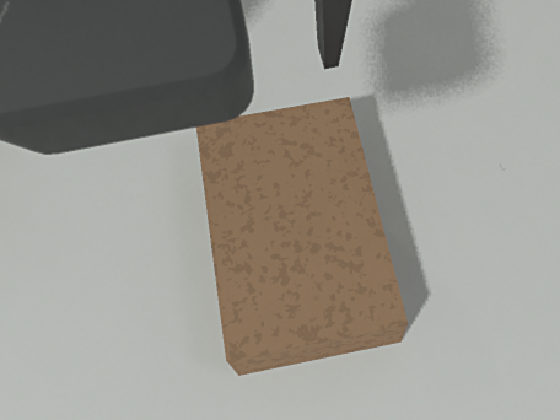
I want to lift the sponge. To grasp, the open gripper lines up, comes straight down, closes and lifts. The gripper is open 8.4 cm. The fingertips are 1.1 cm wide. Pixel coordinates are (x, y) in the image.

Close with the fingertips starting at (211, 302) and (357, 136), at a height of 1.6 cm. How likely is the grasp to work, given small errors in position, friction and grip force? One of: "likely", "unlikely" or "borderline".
unlikely
